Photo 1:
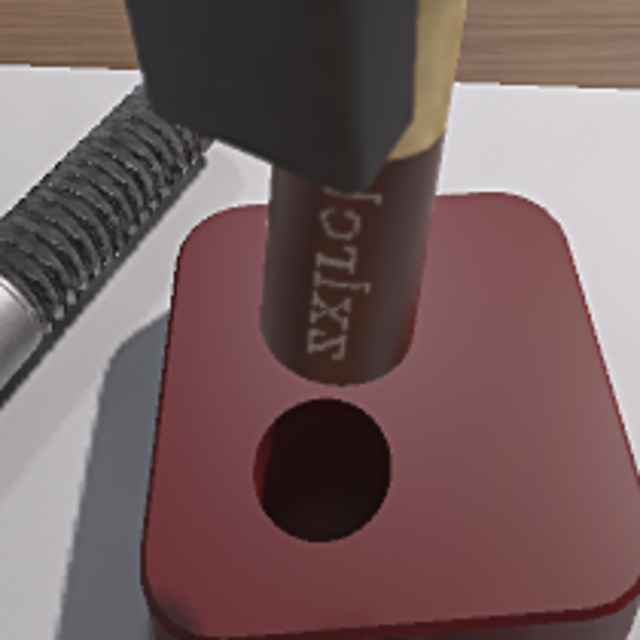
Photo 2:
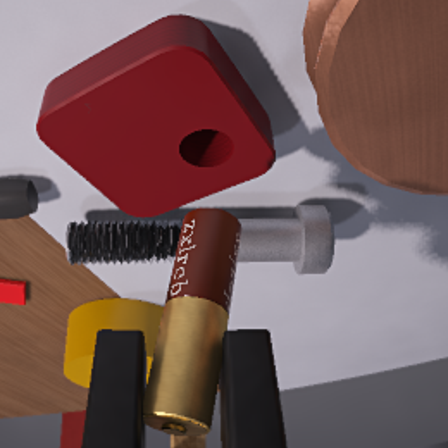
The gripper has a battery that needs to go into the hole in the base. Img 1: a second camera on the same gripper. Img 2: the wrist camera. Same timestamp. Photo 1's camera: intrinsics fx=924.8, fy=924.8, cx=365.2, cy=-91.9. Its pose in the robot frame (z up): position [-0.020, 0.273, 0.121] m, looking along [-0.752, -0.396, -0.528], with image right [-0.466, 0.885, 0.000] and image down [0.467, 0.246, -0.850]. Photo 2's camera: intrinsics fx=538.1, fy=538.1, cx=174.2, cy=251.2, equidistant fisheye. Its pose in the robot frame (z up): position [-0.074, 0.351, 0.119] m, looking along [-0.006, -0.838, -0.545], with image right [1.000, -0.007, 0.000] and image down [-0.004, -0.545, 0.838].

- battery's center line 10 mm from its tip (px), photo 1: (347, 239)
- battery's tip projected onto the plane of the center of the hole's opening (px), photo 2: (208, 142)
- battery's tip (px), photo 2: (212, 225)
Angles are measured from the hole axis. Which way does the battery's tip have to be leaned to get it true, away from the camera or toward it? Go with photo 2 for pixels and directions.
Toward
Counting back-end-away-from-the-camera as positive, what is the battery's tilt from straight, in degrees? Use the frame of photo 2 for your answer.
-2 degrees
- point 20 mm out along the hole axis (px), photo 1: (317, 358)
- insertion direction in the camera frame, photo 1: [0.00, 0.85, 0.53]
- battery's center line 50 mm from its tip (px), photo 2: (174, 426)
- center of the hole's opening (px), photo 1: (322, 465)
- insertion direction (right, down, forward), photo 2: [0.00, -0.84, 0.55]
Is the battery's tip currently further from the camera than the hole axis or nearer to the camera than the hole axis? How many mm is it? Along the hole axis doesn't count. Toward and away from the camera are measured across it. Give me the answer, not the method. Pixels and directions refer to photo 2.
nearer, 2.5 mm
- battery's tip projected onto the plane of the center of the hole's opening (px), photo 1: (341, 480)
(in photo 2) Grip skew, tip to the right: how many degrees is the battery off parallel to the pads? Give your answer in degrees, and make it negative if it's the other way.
11
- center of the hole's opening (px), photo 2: (206, 149)
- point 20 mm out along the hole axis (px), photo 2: (209, 205)
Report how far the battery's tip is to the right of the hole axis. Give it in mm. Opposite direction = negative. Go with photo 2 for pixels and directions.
0.5
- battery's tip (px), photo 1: (337, 323)
